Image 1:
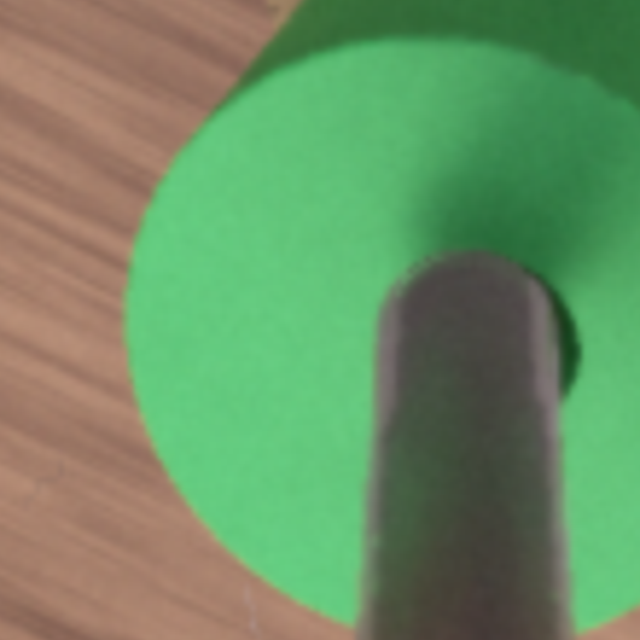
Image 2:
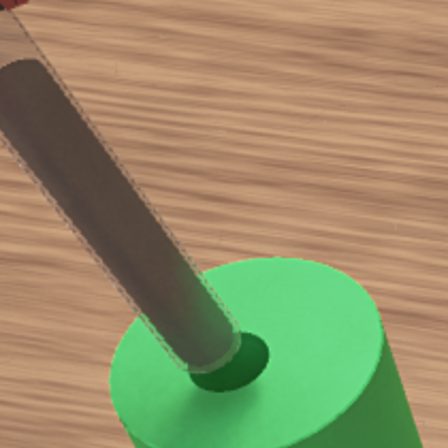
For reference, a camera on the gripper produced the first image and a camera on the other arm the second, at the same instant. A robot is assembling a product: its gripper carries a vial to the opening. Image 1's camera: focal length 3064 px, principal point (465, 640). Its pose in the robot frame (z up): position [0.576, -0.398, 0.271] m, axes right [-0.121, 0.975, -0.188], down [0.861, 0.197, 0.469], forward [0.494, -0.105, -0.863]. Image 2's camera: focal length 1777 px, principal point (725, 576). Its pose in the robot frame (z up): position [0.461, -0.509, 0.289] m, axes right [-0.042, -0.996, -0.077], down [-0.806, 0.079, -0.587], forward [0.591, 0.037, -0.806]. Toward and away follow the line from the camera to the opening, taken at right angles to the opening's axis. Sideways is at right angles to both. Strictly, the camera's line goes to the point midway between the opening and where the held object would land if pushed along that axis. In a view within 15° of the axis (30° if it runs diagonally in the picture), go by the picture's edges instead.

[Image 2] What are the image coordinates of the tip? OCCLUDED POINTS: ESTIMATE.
(210, 348)

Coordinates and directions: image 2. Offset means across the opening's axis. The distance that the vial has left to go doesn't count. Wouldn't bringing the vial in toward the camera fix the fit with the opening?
No

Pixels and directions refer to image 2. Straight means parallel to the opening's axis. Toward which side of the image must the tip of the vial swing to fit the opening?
Left

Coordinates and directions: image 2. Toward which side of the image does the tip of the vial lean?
Right

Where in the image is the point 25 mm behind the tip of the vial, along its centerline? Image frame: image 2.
(124, 234)

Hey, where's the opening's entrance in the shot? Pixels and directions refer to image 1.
(483, 347)

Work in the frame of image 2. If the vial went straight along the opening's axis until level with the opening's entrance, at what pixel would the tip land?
(226, 383)

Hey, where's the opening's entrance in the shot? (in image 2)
(228, 361)

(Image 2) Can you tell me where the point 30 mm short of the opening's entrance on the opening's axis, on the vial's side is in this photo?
(166, 220)

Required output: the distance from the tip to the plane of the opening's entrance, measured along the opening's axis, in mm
8.1

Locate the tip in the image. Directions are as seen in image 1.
(465, 327)

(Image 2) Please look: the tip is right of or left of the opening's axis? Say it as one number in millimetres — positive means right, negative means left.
-1.7

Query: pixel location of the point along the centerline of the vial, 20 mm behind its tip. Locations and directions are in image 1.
(465, 464)

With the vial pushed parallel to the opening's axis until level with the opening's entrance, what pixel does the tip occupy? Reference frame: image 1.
(488, 280)

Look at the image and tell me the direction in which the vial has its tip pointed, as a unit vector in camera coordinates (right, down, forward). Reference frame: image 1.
[0.00, -0.49, 0.87]
